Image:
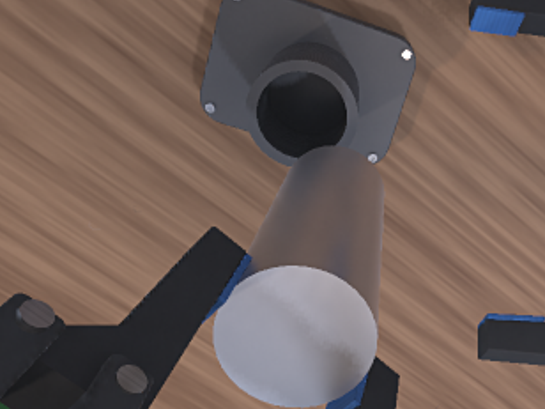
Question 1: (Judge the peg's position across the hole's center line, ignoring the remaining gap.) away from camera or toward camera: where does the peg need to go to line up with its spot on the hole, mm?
toward camera, 12.2 mm

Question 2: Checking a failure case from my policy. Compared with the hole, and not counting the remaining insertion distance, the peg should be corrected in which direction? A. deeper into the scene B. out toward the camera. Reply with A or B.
B

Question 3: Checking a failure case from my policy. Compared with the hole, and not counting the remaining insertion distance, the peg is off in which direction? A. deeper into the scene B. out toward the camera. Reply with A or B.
A

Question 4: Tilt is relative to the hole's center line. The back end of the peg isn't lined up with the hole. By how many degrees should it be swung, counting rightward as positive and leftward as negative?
+3°

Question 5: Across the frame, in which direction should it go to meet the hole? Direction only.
left
